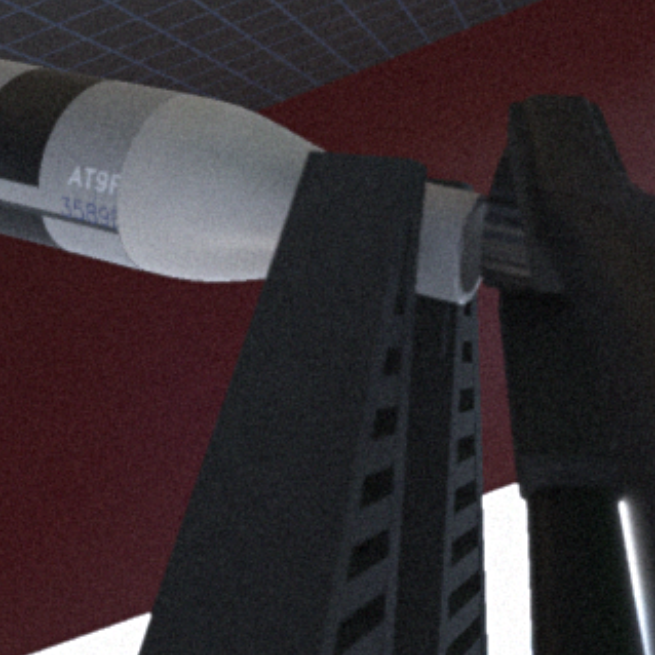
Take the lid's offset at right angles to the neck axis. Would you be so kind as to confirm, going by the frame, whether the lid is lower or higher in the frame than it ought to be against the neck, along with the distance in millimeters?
Higher, 5.3 mm
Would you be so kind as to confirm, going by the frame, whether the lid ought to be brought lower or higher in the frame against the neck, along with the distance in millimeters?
Lower, 5.3 mm
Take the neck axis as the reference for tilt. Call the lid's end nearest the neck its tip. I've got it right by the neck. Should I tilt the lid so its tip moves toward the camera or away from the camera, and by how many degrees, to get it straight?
Tip away from the camera, 4°
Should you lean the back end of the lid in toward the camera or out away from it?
toward
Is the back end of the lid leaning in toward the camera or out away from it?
away
